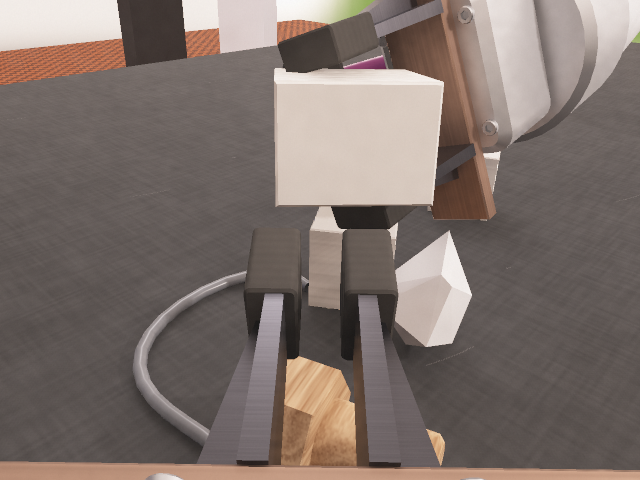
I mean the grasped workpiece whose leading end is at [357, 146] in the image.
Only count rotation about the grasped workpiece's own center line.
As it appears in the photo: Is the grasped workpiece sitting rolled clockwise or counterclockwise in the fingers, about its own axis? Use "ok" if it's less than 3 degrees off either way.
clockwise
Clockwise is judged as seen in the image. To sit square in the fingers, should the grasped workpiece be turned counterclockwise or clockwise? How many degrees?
19 degrees counterclockwise
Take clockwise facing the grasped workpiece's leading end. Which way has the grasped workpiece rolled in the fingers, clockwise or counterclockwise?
clockwise
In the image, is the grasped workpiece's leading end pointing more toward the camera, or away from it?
toward
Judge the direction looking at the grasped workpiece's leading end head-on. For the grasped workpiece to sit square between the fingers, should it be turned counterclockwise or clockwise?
counterclockwise
